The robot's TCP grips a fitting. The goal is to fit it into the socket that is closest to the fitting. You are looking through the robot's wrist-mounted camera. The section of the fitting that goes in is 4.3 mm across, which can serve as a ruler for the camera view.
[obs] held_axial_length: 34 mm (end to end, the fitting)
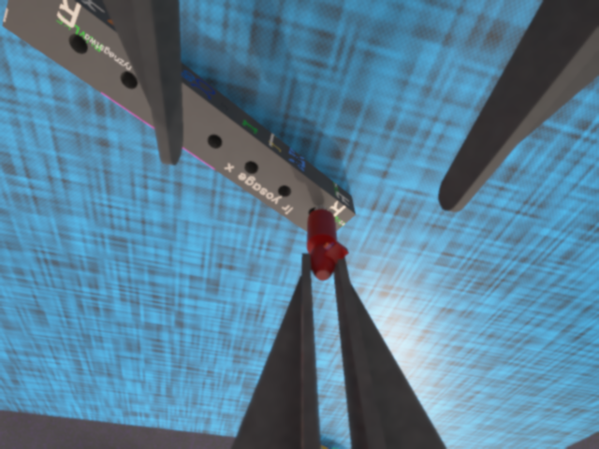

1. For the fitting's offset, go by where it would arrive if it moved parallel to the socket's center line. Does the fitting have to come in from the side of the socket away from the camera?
No
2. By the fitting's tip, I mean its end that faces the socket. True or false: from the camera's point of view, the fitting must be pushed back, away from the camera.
True
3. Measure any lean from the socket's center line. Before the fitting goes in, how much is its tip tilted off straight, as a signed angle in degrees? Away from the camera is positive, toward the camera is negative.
+3°
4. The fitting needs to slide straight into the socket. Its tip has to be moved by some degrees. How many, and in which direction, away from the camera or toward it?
3 degrees, toward the camera.
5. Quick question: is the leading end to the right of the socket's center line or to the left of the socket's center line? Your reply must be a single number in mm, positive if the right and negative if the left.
+2.3
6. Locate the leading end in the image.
(320, 209)
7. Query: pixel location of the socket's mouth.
(314, 212)
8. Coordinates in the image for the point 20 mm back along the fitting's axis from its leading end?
(322, 244)
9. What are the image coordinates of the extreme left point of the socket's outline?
(308, 213)
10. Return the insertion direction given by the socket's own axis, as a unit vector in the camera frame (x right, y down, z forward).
[0.02, -0.60, 0.80]
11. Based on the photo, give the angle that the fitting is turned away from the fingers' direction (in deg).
6
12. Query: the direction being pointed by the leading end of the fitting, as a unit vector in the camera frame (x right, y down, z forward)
[0.04, -0.56, 0.83]
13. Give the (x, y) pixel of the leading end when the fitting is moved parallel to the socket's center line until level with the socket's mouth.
(320, 207)
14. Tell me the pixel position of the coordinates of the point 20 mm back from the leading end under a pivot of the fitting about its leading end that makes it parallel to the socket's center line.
(323, 246)
